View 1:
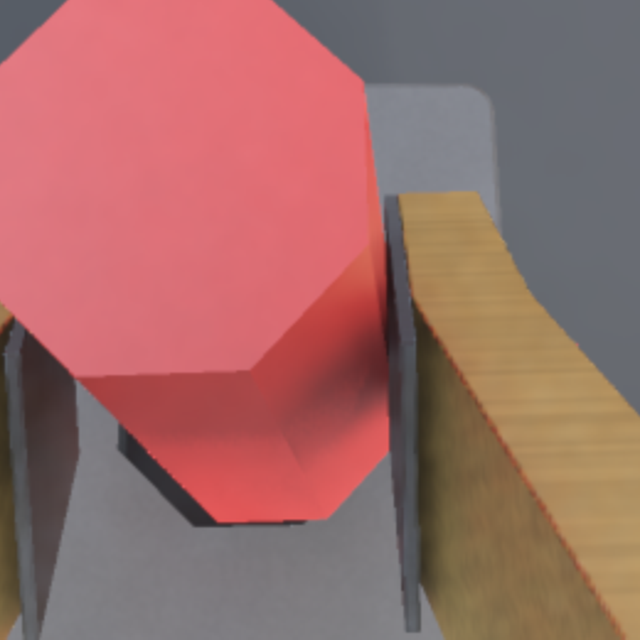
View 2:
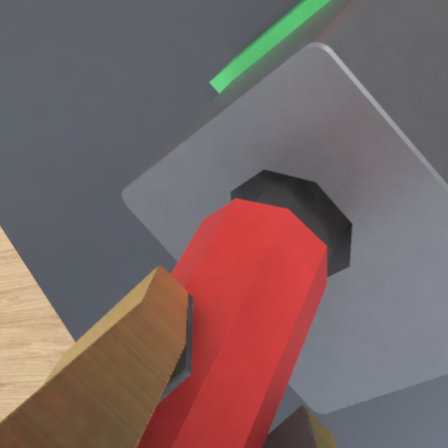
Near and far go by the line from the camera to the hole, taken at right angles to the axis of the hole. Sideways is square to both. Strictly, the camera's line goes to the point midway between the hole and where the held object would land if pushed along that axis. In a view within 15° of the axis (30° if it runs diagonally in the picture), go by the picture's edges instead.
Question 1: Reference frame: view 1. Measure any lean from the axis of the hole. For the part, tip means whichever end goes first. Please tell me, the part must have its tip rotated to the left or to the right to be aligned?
To the left.

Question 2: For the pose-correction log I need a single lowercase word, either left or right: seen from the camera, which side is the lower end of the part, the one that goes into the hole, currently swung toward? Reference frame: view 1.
right

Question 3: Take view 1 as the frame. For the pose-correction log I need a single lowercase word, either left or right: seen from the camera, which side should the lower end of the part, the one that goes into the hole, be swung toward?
left

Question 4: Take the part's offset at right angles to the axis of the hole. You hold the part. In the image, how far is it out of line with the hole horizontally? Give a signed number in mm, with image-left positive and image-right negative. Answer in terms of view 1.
-2 mm

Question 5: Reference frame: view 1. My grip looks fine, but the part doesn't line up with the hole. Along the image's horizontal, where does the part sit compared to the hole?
To the right of it.

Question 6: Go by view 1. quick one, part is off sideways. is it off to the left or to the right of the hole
to the right

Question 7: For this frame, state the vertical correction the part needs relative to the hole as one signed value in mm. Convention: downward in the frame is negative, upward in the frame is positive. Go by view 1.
+1 mm

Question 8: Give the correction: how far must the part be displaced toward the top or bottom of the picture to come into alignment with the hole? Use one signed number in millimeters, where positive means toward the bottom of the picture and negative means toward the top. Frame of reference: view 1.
-1 mm

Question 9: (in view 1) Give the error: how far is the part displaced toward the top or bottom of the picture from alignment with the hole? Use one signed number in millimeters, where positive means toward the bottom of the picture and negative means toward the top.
+1 mm
